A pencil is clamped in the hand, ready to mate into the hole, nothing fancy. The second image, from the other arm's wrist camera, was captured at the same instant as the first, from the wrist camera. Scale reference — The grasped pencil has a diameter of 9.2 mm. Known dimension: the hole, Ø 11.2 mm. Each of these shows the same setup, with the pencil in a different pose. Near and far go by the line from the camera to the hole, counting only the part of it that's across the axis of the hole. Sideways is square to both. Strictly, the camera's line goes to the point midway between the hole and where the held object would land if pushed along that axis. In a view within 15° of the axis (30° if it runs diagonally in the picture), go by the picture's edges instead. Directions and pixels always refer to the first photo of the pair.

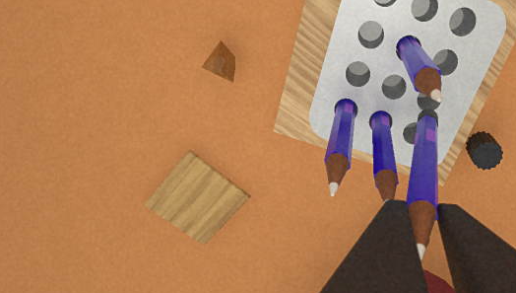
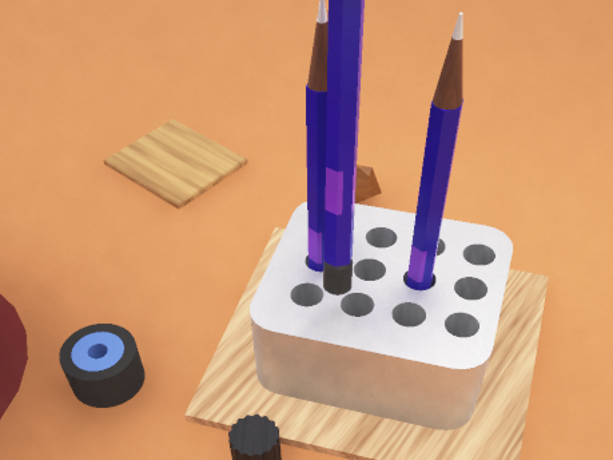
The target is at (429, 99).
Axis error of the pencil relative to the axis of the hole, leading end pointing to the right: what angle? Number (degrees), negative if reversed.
+7

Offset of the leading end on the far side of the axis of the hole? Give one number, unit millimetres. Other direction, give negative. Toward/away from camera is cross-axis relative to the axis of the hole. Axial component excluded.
+5.4

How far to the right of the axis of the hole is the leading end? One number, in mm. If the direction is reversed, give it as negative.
-4.0
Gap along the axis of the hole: 6.4 mm

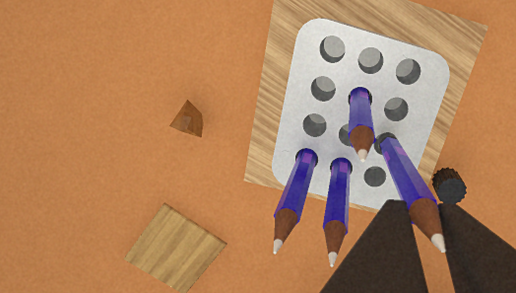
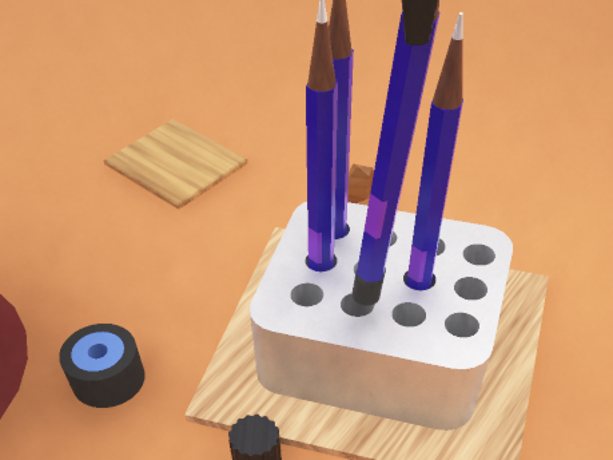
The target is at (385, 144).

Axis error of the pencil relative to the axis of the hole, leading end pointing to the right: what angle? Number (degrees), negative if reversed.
-3

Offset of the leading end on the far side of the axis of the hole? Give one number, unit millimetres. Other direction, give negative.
-2.3

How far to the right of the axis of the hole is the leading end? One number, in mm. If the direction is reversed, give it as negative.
+1.2
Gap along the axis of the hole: 3.7 mm
